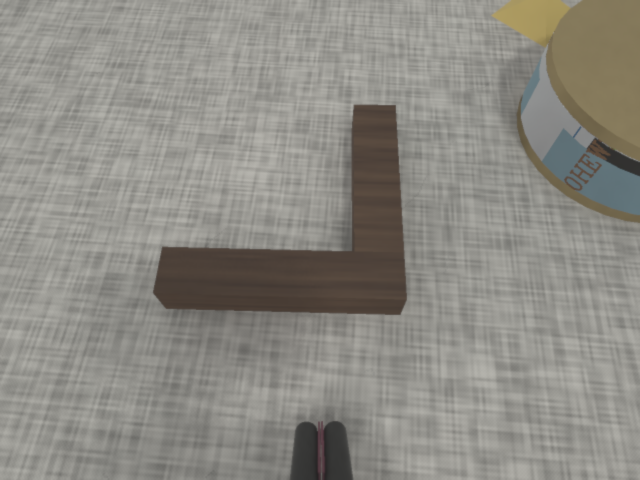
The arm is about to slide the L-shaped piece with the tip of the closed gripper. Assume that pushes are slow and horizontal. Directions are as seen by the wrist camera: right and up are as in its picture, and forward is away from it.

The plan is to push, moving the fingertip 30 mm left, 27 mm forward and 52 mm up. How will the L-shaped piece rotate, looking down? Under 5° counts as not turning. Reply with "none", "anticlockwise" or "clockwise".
clockwise

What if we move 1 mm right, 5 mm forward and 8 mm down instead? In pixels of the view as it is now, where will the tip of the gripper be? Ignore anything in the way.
[322, 466]
